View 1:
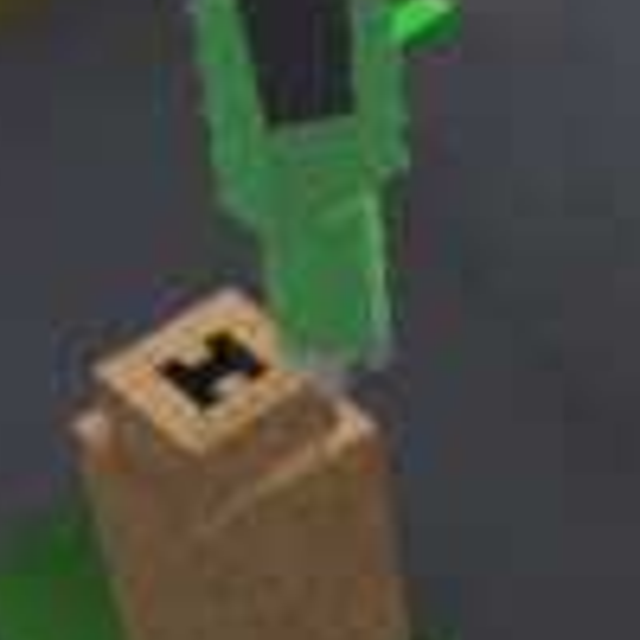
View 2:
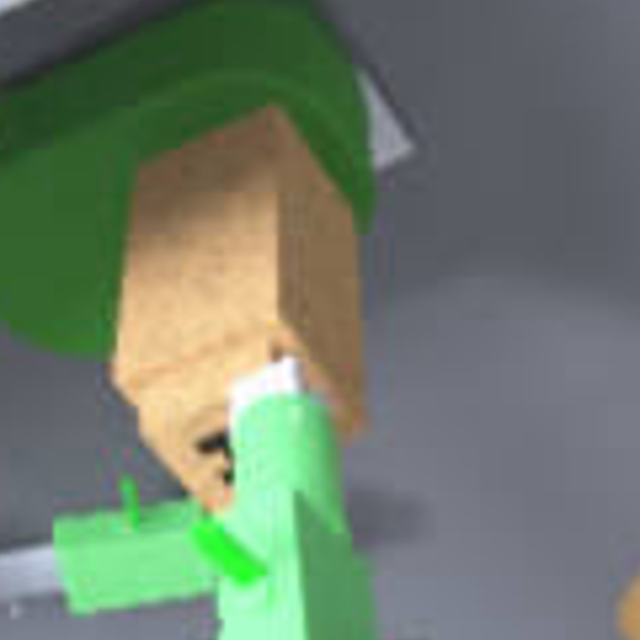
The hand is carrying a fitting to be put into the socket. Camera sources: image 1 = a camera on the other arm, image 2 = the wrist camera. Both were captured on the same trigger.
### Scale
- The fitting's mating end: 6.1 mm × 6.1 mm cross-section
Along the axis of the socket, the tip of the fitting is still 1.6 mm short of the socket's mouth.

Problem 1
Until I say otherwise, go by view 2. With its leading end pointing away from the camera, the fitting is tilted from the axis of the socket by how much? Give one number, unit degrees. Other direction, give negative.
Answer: 1
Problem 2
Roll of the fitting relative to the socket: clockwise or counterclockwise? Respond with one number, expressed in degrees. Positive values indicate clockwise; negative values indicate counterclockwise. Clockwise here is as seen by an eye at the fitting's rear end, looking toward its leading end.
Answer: -3
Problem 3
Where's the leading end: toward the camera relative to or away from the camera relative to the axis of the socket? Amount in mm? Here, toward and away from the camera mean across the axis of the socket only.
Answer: 9.2 mm toward
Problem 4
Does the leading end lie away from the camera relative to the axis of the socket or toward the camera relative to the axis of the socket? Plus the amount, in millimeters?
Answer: 9.2 mm toward
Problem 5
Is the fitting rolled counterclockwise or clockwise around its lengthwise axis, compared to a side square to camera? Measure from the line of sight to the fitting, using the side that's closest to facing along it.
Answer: counterclockwise
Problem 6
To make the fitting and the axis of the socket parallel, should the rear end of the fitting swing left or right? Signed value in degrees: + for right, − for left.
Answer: -3
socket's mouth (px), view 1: (212, 369)
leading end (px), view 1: (335, 361)
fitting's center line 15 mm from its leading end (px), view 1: (317, 214)
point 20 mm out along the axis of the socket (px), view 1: (172, 165)
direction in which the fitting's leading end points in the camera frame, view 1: [0.07, 0.65, 0.76]
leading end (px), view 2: (280, 391)
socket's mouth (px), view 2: (241, 453)
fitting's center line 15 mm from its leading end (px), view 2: (291, 516)
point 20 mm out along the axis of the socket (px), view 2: (238, 624)
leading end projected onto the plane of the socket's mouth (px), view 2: (280, 378)
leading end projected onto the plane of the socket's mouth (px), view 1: (337, 377)
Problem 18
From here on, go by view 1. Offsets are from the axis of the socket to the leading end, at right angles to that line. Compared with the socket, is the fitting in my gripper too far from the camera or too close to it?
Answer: It's too close to the camera.
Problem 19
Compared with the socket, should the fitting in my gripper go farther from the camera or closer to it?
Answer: It should go farther from the camera.
